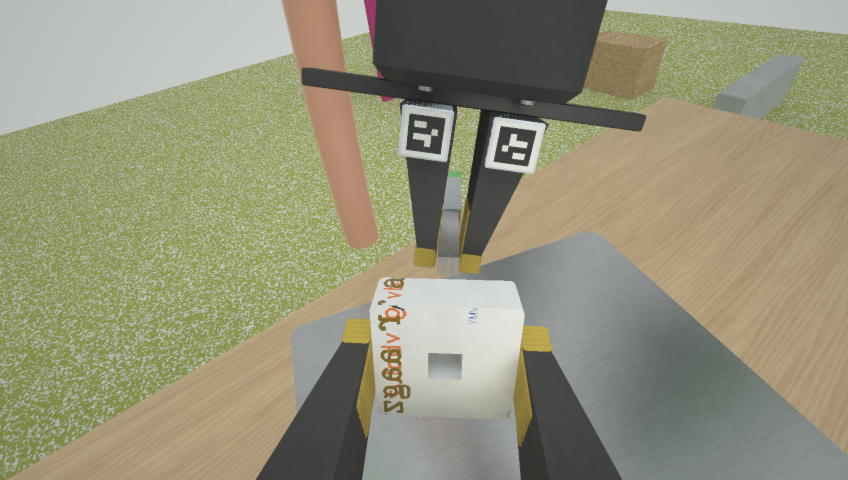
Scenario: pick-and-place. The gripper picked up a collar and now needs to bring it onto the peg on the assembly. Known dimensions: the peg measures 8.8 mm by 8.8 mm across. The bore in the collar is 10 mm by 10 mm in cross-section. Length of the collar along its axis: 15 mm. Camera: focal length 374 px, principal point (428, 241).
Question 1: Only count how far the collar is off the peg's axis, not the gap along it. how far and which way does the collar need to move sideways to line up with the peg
0.7 mm right
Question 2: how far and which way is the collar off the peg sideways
0.7 mm left
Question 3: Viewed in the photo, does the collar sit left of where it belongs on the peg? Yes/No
Yes
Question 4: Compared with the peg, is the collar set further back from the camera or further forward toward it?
Further back
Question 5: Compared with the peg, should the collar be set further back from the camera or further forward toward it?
Further forward
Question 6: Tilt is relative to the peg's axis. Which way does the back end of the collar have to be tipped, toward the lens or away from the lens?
Away from the lens
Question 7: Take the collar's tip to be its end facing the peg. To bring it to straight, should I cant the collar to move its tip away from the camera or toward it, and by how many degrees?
Tip toward the camera, 8.1°
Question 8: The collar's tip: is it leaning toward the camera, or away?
away
